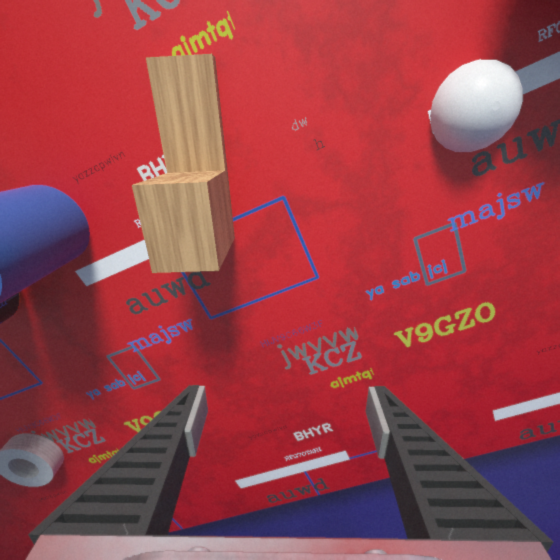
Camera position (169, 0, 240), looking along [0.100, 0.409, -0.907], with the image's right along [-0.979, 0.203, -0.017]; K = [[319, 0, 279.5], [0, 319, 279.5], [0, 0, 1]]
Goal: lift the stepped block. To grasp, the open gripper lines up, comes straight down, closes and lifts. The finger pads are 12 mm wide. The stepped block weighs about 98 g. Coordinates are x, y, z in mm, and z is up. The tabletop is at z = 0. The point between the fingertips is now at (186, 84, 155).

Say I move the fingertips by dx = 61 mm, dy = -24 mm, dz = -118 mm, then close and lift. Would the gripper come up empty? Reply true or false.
false
